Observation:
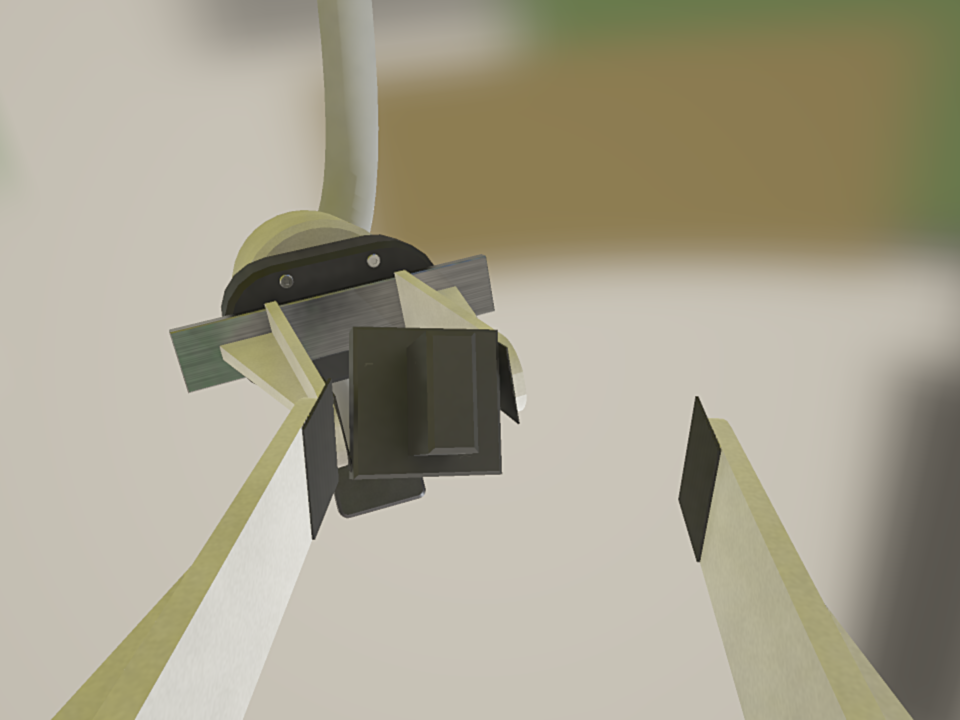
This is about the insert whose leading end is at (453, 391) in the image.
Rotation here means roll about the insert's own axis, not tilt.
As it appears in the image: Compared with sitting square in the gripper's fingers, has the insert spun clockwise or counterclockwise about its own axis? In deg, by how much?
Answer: Clockwise, 16°
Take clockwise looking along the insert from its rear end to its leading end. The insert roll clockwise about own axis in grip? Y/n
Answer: No
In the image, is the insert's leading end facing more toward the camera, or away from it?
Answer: Toward
